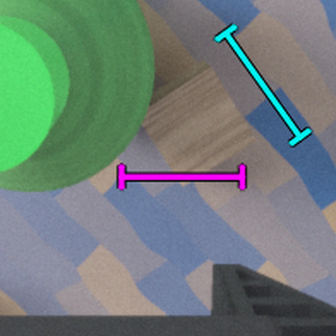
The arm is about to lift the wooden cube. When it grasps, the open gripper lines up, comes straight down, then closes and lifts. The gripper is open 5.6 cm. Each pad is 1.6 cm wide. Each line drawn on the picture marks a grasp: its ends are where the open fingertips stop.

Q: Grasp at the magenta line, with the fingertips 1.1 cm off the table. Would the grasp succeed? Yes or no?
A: No
